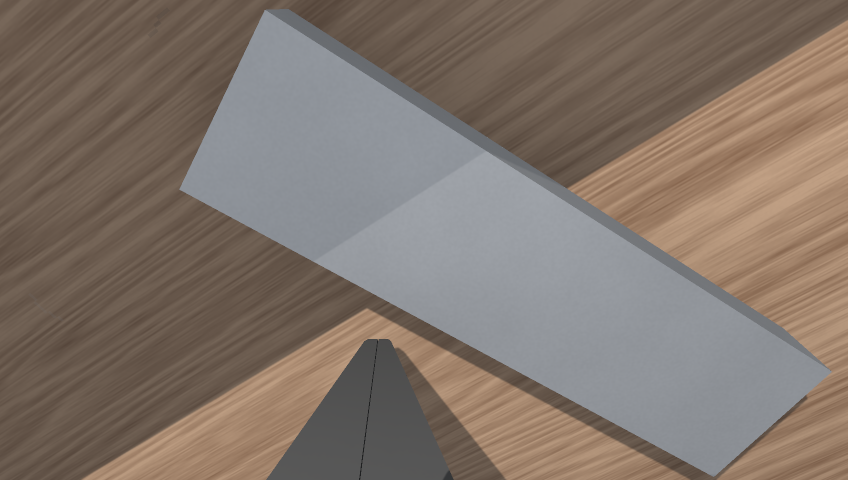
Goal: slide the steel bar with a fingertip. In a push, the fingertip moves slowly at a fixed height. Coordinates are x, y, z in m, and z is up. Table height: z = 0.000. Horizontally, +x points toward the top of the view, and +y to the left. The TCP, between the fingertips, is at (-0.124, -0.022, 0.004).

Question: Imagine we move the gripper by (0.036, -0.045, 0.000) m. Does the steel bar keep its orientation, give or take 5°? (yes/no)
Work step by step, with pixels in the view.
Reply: The push goes from (378, 346) to (581, 204).
In the view, it goes mostly right.
The center of mass is at (524, 268). Projected to the push's height, it's at (521, 260).
The push's line passes above the center of mass.
Pushing right, above the center of mass, turns it clockwise.
Answer: no

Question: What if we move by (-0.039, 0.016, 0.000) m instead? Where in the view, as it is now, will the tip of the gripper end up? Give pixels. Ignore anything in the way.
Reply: (322, 469)

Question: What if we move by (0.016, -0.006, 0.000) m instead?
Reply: (402, 287)
